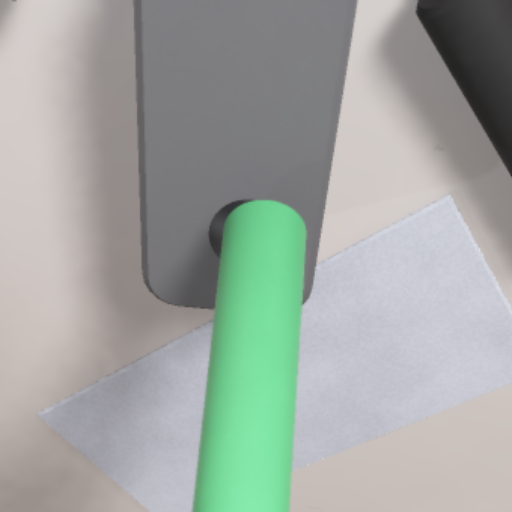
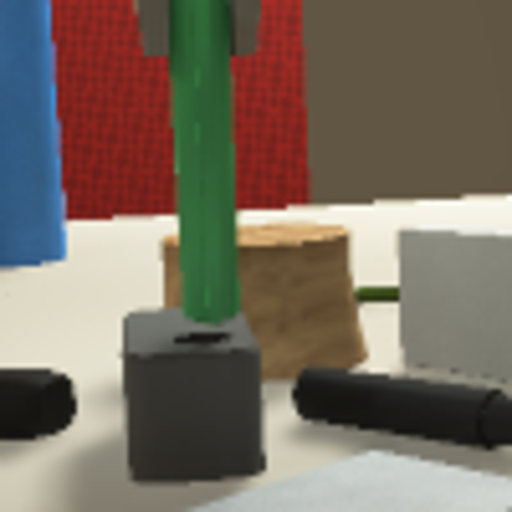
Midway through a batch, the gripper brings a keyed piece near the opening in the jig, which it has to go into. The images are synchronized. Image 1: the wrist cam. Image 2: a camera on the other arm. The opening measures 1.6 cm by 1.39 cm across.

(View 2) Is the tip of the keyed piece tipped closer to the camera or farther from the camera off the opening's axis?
Farther
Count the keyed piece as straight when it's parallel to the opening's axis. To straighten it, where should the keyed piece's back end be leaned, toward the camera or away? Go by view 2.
It should be leaned away from the camera.
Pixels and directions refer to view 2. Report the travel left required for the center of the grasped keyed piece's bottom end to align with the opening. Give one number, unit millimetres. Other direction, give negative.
2.4
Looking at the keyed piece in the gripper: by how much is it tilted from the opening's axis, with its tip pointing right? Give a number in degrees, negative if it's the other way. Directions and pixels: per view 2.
-0.6
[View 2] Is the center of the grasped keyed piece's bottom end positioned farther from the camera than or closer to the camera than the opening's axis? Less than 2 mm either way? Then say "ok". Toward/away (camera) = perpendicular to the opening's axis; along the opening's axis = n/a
Farther
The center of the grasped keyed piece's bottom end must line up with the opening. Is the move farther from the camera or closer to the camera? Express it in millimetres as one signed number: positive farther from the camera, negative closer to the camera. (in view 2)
-4.8
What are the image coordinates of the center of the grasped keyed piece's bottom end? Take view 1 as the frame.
(265, 230)
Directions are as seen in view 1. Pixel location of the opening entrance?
(248, 236)
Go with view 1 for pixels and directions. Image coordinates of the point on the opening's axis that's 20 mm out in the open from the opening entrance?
(241, 312)
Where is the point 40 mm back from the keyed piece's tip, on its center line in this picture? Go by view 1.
(247, 435)
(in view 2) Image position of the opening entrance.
(202, 338)
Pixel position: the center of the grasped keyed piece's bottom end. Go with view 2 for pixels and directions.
(211, 313)
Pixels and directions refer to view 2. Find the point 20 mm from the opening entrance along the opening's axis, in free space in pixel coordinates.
(197, 252)
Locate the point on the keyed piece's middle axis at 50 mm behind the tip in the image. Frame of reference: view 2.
(202, 101)
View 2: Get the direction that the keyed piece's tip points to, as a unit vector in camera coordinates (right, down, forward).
[0.03, 0.93, 0.36]
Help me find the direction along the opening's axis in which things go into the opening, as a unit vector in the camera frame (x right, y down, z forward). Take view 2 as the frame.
[0.05, 0.98, 0.20]
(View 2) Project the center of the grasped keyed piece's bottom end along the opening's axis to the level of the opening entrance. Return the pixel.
(212, 333)
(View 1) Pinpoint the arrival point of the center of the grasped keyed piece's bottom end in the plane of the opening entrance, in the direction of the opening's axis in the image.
(266, 213)
